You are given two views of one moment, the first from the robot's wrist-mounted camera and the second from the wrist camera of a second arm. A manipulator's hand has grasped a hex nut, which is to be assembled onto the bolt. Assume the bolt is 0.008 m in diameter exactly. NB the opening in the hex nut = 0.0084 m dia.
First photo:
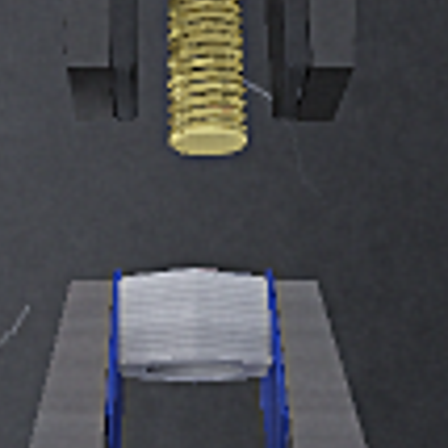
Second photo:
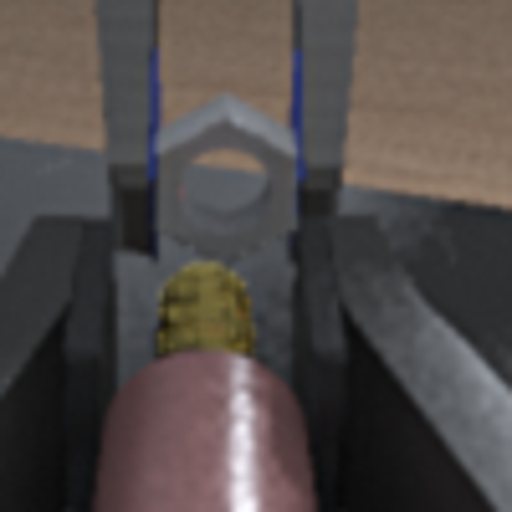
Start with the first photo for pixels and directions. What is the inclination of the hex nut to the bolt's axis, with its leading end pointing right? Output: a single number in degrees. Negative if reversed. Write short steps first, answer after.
Leading end at [193, 285]
10 mm back along its center line: [194, 412]
If it were straight, that would be at [195, 412]
The difference has a component of 0.8 px left
At about 11.81 px/mm, that's 0.8 / 11.81 = 0.1 mm
Its back end leans asin(0.1 / 10) = 1° that way, so its leading end points right
=> 1
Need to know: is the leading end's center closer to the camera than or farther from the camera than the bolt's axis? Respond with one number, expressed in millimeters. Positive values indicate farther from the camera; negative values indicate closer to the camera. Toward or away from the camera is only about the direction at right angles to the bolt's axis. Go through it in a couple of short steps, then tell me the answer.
The first photo: leading end at [193, 285], bolt at [208, 144]
The second photo: leading end at [225, 192], bolt at [204, 304]
Let g be the gap along the axis, d the offset away from the first photo's camera, and s the offset to the right in the first photo
s ≈ -1.7 mm
In the first photo it looks 12.0 mm out along the axis: 0.96 g + 0.29 d = 12.0
In the second photo it looks 10.1 mm out along the axis: 0.4 g - 0.91 d + 0.04 s = 10.1
Solving: g = 14.0 mm, d = -5.0 mm
=> -5.0
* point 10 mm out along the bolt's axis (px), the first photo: [210, 249]
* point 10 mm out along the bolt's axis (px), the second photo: [204, 259]
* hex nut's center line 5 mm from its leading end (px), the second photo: [225, 174]
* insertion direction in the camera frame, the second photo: [0.00, 0.40, -0.91]
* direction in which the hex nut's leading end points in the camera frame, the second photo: [-0.01, 0.40, -0.91]
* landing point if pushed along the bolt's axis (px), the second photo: [227, 250]
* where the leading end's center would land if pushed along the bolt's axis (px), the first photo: [190, 128]
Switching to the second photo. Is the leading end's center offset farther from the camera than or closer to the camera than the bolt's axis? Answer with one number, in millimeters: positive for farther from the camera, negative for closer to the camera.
-4.9
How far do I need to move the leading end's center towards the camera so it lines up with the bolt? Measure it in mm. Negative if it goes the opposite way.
-4.9
